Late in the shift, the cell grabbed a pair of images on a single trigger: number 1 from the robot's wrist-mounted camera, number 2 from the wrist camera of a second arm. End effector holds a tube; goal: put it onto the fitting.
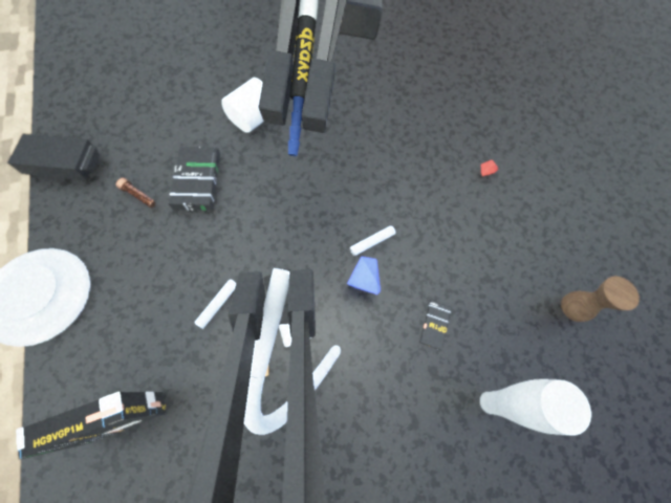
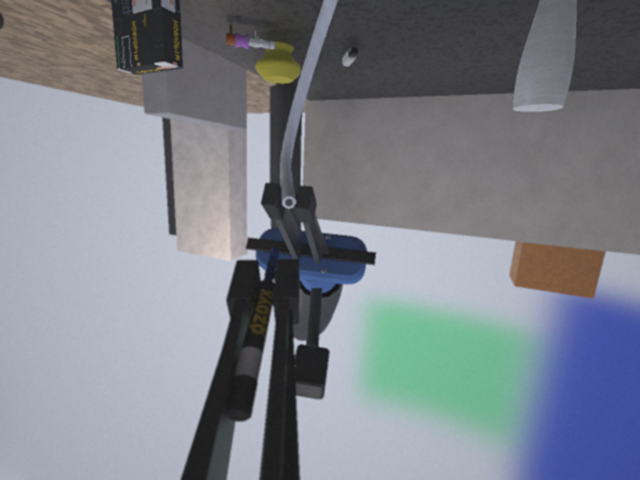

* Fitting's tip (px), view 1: (292, 155)
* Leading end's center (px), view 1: (283, 271)
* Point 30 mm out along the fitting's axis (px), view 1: (285, 220)
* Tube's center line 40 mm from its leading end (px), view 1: (260, 355)
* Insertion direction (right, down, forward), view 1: [0.11, -0.99, -0.01]
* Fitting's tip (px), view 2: (275, 250)
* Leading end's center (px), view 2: (289, 202)
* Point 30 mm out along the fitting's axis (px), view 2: (282, 219)
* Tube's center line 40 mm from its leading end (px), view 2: (286, 176)
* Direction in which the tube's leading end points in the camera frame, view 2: [0.12, 0.58, -0.80]
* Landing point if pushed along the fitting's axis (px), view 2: (278, 252)
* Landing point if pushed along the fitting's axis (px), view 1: (295, 154)
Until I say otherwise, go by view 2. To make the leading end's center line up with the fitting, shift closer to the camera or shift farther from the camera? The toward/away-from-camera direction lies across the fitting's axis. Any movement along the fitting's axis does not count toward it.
Closer
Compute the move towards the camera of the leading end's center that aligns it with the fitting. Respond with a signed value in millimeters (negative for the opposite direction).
1.1
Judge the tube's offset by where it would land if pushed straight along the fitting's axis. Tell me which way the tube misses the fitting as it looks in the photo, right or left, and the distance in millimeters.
Right, 1.8 millimeters
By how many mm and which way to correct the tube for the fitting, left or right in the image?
1.8 mm left
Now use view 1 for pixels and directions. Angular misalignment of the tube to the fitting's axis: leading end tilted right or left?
Right
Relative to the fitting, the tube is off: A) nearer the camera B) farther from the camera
A
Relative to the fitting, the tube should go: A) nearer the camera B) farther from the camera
B
